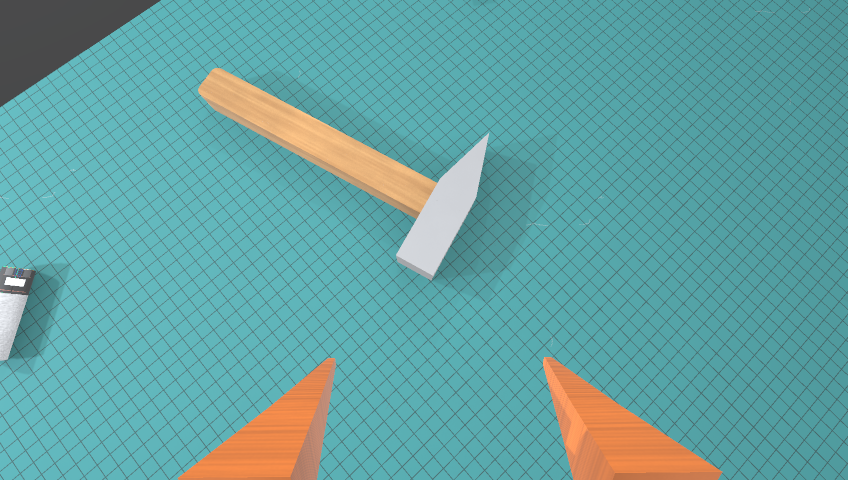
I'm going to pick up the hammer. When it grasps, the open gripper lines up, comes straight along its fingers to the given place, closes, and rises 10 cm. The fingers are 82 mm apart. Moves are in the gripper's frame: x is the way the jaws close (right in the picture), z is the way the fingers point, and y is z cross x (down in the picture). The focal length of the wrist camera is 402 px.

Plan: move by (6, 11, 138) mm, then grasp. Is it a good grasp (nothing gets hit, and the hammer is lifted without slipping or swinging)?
No.

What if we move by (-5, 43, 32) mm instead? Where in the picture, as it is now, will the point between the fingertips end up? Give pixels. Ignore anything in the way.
(425, 378)

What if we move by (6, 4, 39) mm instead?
(447, 307)
